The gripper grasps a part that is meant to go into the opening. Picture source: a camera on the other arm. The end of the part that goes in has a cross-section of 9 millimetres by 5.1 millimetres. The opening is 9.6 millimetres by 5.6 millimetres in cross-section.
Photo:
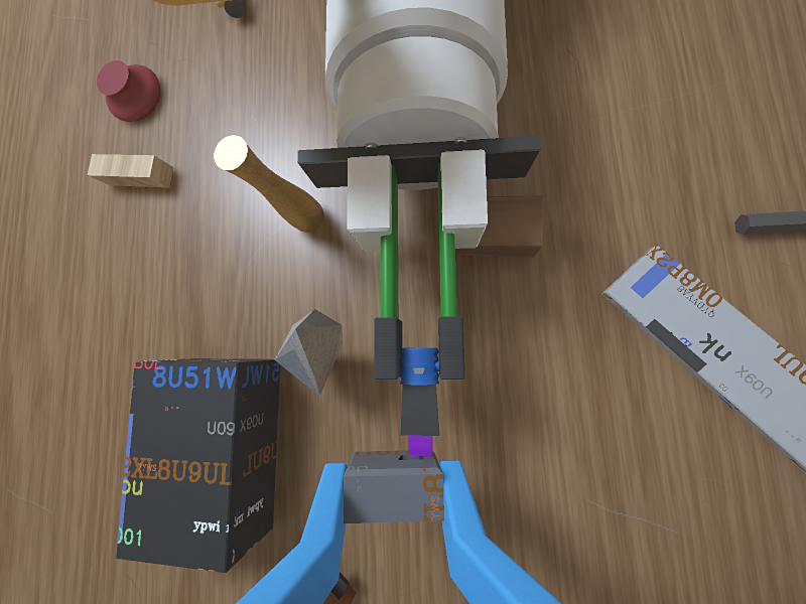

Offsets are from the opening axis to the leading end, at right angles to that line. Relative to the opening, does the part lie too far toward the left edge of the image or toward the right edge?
It lies too far toward the right edge.

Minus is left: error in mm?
3.5 mm

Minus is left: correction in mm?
-3.5 mm
